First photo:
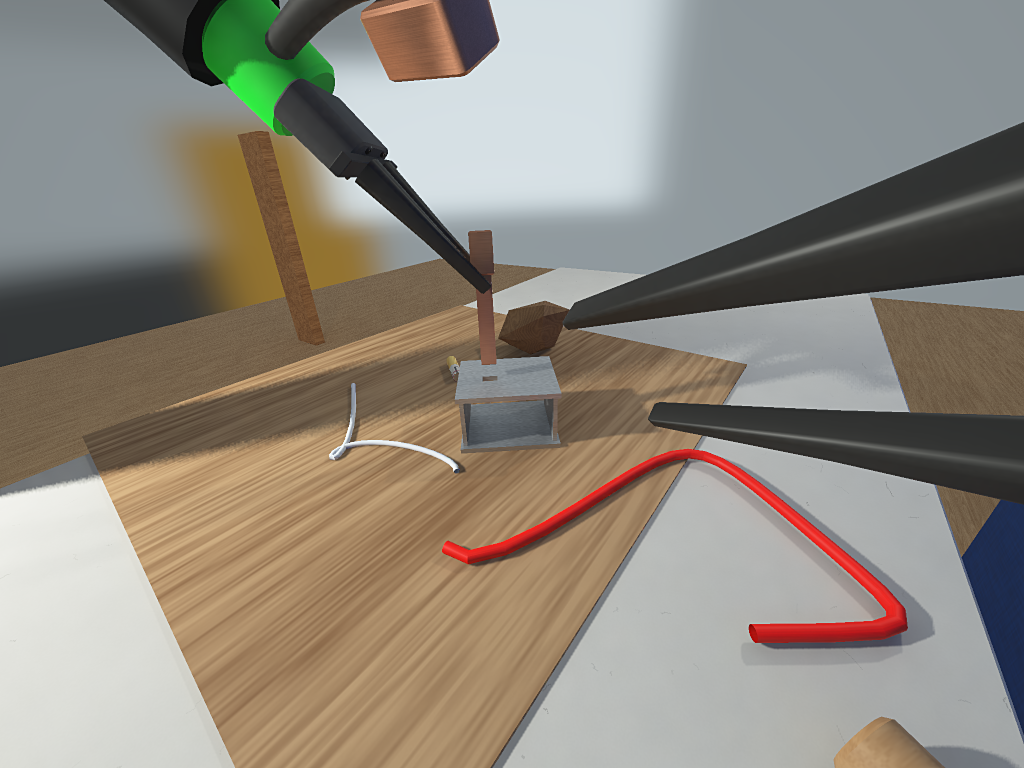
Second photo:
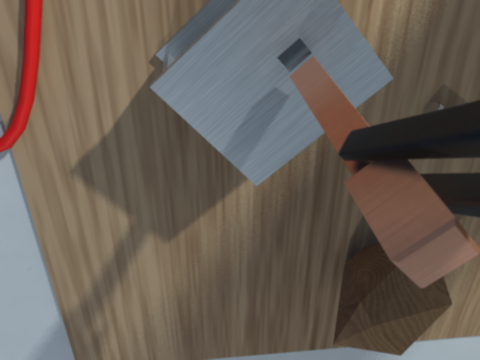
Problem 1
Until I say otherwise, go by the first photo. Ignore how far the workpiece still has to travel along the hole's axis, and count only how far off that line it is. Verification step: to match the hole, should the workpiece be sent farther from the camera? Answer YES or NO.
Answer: NO
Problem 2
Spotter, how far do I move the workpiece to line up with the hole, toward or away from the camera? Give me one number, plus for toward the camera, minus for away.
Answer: +4 mm
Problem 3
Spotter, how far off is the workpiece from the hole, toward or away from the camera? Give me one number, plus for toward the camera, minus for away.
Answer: -4 mm
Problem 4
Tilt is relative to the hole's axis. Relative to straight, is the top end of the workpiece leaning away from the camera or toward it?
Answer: It leans 8 degrees away from the camera.
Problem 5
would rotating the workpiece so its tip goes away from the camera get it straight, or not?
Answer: yes
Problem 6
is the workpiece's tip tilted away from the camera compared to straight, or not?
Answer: no
